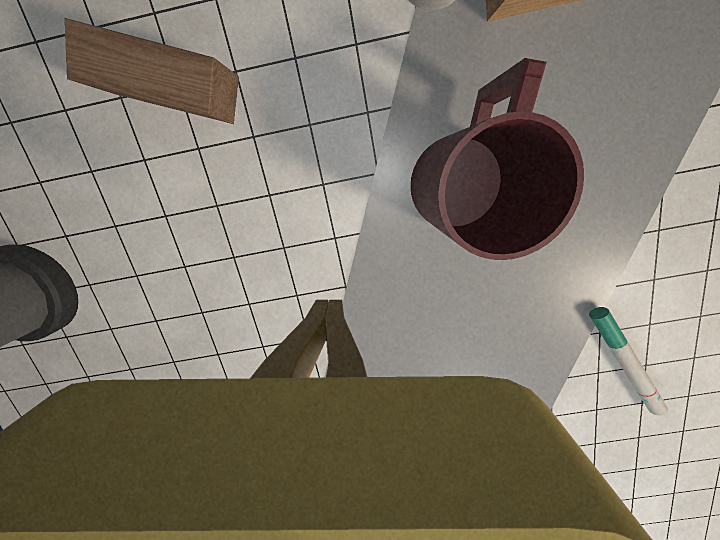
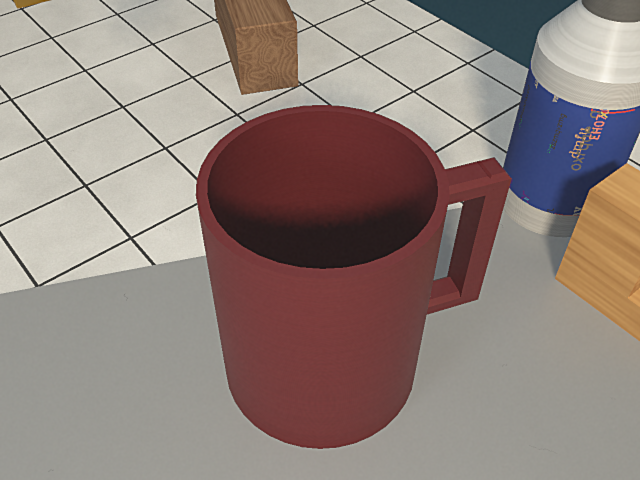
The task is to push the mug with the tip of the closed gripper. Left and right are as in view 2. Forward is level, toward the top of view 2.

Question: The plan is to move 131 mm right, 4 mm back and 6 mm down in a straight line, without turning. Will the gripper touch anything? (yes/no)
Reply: no
